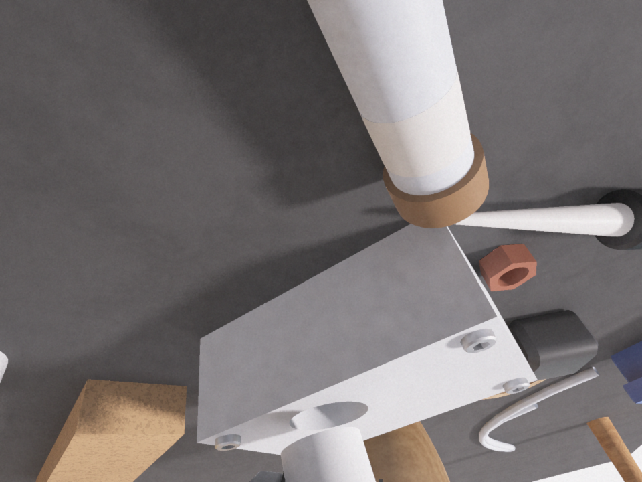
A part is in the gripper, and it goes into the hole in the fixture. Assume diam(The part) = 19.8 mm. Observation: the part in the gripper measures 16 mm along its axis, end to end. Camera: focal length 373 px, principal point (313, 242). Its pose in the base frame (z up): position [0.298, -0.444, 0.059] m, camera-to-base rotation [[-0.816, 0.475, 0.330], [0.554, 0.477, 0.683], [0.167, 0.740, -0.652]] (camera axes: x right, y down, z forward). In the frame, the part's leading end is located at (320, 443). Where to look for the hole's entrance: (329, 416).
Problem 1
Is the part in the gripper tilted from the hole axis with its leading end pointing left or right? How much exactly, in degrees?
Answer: Left, 5 degrees
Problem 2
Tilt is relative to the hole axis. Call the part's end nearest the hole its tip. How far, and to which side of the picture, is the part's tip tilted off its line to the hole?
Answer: 5° to the left
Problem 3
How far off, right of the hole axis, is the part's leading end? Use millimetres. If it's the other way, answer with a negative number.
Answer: -3.2
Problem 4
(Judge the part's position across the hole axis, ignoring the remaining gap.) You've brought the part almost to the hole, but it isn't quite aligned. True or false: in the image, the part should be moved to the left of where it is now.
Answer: False
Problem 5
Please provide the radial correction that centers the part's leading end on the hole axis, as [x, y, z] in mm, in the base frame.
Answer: [-0.4, 5.7, 0.0]
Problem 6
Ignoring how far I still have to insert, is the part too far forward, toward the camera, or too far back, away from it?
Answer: It's too far forward.
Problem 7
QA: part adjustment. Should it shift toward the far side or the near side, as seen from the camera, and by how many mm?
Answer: Far side, 4.7 mm
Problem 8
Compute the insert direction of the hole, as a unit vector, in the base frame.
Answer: [0.00, 0.00, -1.00]
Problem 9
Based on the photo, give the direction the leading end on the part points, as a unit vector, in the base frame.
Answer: [0.07, -0.04, -1.00]
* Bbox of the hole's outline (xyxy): [289, 401, 368, 430]
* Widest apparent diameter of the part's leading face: 83 px
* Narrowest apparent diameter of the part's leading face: 20 px
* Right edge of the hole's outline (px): (368, 408)
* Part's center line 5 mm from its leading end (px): (326, 466)
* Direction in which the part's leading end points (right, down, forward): [-0.25, -0.72, 0.64]
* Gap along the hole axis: 6.8 mm
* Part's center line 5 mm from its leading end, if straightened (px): (324, 466)
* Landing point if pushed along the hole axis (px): (316, 413)
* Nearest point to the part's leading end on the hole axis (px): (334, 445)
